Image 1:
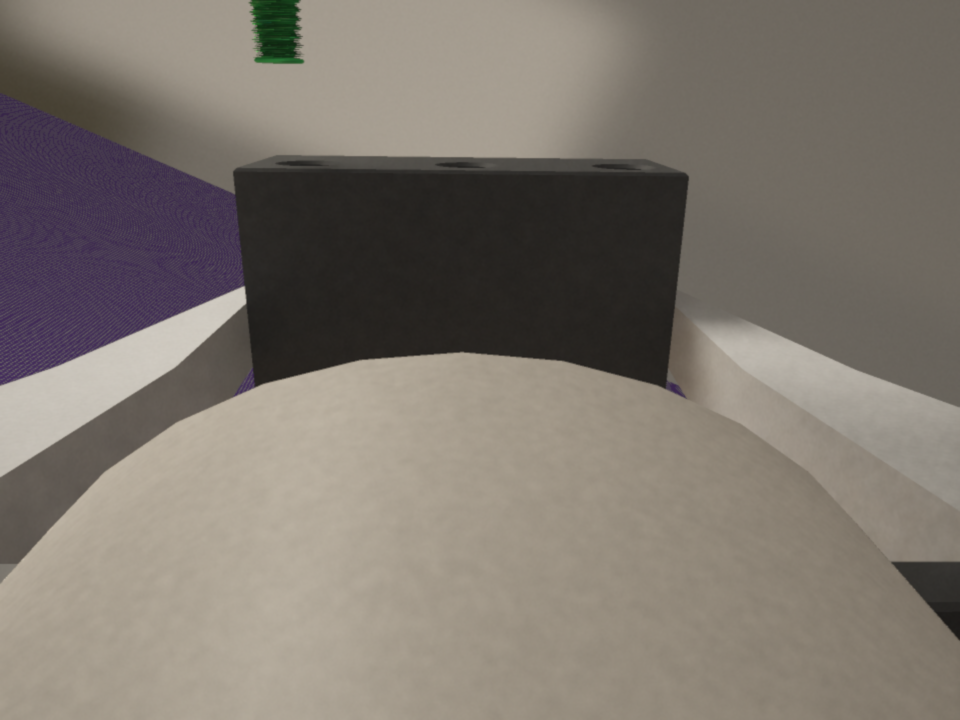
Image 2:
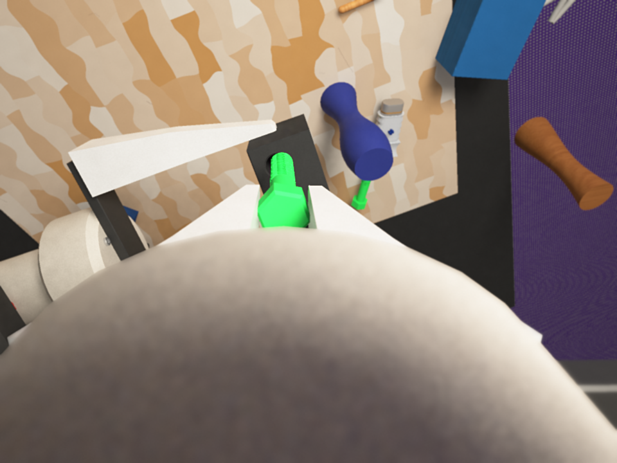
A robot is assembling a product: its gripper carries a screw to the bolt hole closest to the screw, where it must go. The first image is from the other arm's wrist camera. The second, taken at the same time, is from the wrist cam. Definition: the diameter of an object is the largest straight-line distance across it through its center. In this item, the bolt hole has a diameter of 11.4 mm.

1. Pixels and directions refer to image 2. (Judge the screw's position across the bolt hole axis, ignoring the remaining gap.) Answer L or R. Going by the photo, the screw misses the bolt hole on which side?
R

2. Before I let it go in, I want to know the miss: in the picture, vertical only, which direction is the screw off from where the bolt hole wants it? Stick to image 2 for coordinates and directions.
Up

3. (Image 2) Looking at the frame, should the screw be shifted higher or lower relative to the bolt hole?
Lower
